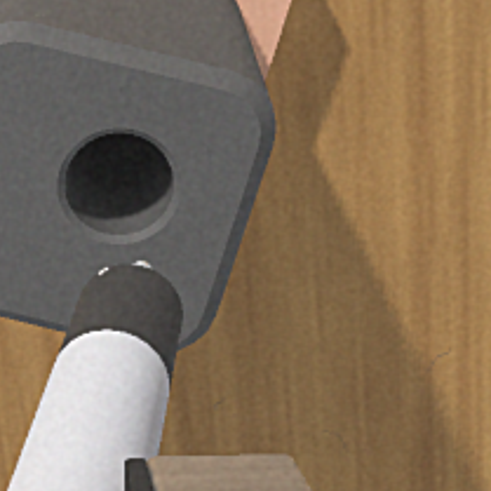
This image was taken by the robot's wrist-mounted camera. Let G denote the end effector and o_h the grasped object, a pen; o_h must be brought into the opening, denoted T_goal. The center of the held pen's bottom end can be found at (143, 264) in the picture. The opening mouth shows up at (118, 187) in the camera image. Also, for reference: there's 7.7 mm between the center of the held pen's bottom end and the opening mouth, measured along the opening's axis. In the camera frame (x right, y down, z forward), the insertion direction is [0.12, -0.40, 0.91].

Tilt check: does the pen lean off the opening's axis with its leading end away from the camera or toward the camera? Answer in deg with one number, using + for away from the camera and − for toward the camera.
2

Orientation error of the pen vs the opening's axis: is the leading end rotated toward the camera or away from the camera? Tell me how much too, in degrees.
away, 2°

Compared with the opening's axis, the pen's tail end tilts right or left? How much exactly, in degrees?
left, 6°

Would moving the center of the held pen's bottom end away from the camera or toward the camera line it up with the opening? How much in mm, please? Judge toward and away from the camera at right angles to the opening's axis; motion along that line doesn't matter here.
toward, 5.9 mm

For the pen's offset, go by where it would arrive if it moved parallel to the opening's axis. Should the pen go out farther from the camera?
No

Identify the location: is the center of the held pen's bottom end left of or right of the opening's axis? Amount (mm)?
right, 2.5 mm

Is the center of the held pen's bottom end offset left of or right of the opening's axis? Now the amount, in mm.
right, 2.5 mm

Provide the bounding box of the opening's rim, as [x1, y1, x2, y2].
[64, 135, 173, 237]

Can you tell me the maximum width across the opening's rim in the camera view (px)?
110 px

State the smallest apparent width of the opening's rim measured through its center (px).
102 px

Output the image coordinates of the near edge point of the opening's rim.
(118, 135)

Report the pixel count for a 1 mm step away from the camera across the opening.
8.6

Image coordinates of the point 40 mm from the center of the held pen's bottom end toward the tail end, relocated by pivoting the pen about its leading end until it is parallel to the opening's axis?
(149, 464)

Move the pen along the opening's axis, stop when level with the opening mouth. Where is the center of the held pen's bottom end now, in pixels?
(142, 237)
